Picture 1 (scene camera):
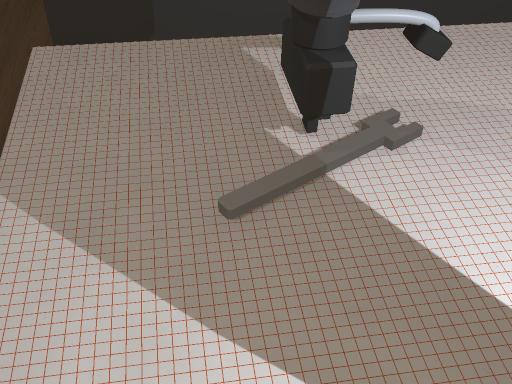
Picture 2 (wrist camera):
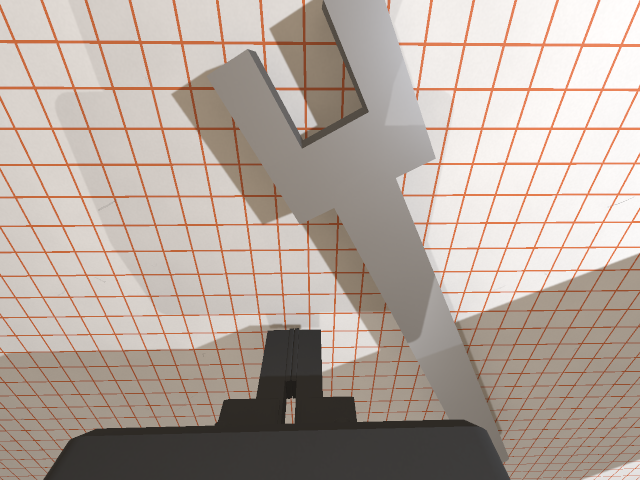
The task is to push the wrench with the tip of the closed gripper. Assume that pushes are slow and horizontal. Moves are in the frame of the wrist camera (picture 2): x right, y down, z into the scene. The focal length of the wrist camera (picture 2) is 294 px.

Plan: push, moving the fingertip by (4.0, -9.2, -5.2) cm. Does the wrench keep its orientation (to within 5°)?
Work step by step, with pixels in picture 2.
The push goes from (295, 336) to (418, 78).
In picture 2, it goes mostly up.
The center of mass is at (422, 315).
The push's line passes left of the center of mass.
Pushing up, left of the center of mass, turns it clockwise.
Answer: No
